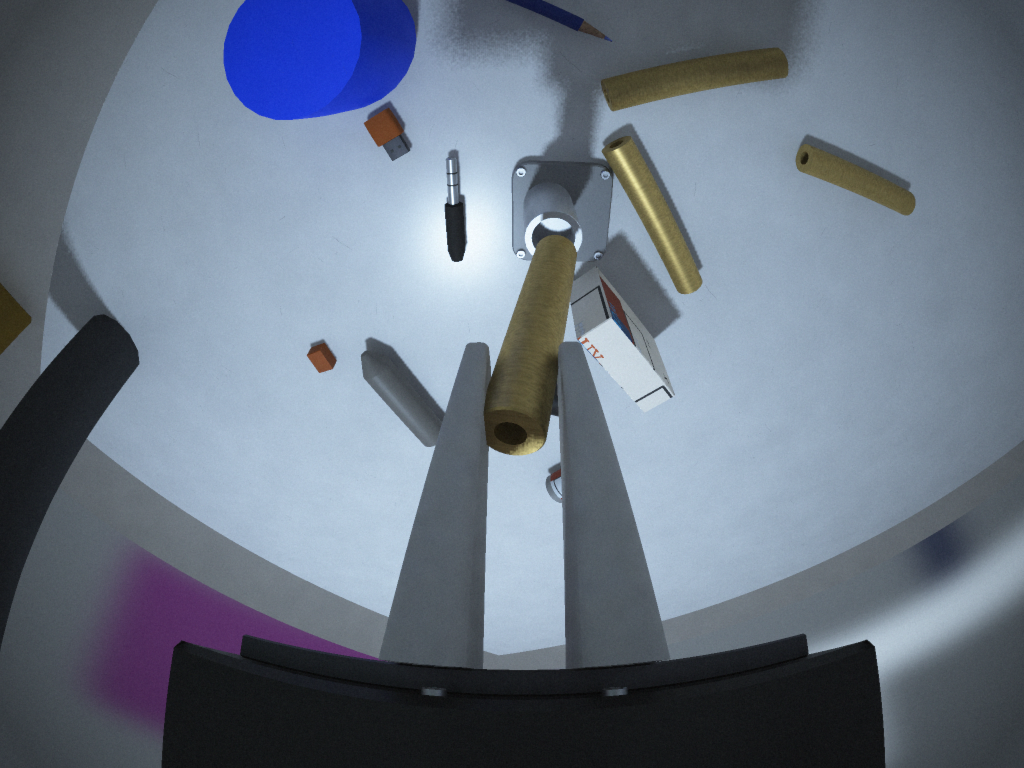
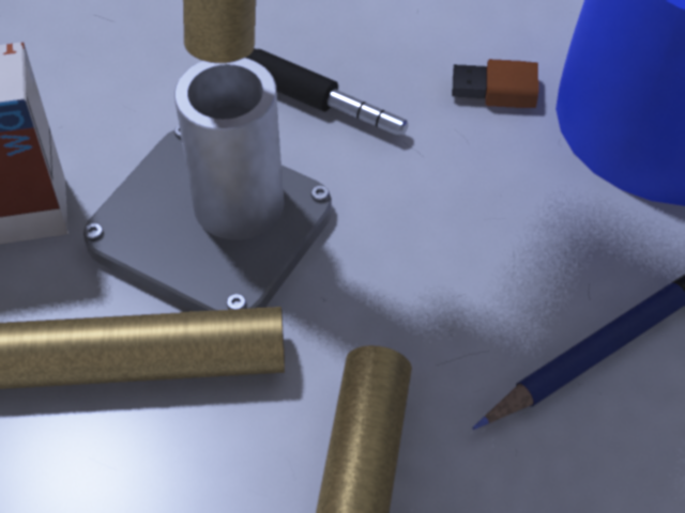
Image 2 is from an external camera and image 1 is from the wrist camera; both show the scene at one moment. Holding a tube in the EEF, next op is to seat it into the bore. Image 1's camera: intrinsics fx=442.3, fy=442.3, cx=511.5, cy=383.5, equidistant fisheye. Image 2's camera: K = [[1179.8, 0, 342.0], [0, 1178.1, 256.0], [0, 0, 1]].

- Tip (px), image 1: (555, 254)
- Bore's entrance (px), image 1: (553, 238)
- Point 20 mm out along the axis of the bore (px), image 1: (556, 254)
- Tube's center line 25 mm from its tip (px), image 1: (549, 279)
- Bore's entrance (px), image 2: (225, 91)
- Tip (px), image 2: (219, 42)
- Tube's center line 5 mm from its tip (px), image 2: (219, 27)
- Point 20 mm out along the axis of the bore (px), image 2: (219, 40)
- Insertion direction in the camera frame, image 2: [0.00, 0.59, 0.81]
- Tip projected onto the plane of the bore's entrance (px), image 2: (225, 90)
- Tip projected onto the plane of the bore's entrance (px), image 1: (553, 238)
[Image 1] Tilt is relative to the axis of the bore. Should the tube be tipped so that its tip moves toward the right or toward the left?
Its tip should move toward the left.
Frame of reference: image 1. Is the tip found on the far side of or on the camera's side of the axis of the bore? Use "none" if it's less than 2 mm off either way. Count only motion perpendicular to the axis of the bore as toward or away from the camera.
none
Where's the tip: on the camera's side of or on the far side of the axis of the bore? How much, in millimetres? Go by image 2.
0 mm
